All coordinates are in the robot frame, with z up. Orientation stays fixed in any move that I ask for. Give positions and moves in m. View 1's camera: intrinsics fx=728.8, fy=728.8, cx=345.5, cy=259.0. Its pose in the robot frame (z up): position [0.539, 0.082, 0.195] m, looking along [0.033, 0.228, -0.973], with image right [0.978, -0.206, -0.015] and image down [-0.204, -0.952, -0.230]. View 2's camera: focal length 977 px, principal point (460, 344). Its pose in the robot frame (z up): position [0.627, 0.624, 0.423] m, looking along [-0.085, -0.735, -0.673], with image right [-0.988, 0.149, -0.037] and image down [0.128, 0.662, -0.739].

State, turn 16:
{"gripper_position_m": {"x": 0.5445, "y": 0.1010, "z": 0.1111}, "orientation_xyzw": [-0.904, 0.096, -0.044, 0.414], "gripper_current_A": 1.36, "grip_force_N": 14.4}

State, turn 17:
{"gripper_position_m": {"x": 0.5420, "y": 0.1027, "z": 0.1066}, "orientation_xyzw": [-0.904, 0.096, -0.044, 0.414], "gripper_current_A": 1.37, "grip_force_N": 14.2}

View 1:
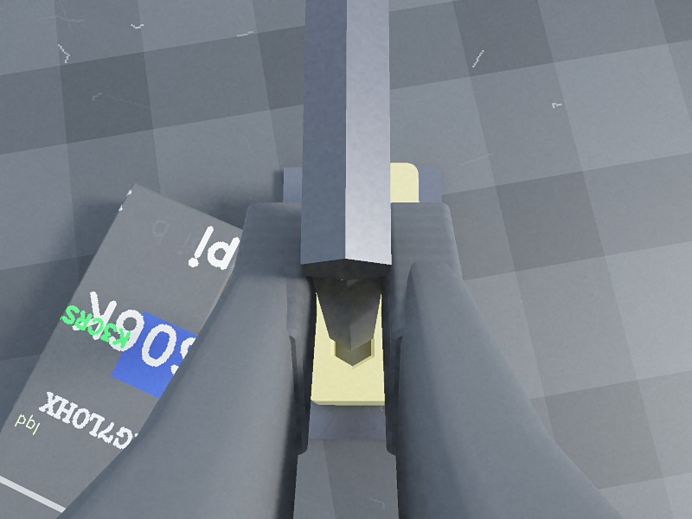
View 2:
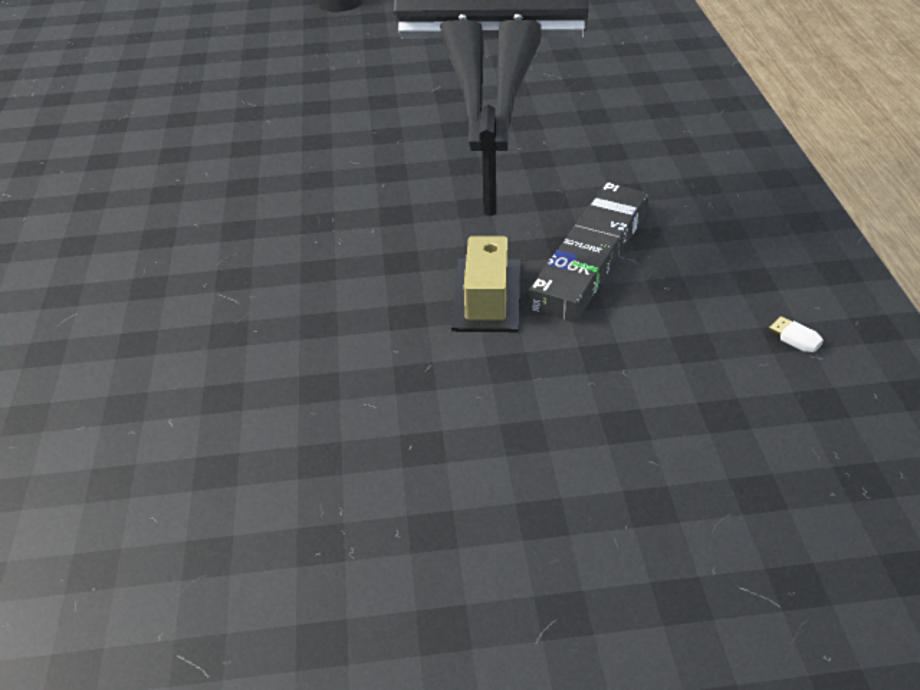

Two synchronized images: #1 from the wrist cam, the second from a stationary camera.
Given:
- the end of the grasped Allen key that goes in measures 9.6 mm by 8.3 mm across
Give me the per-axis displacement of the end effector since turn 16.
{"x": -0.0025, "y": 0.0017, "z": -0.0045}
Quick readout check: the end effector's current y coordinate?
0.1027
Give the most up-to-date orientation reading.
[-0.904, 0.096, -0.044, 0.414]
